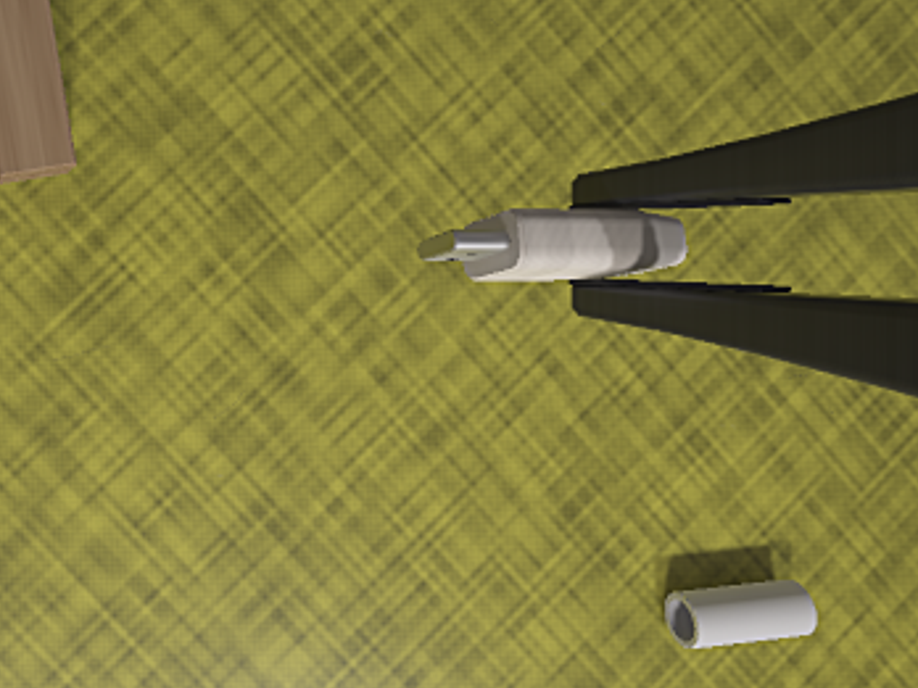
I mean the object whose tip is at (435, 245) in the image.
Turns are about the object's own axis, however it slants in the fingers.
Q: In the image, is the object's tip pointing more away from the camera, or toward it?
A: toward
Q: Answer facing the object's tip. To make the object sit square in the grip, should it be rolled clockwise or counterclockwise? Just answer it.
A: clockwise
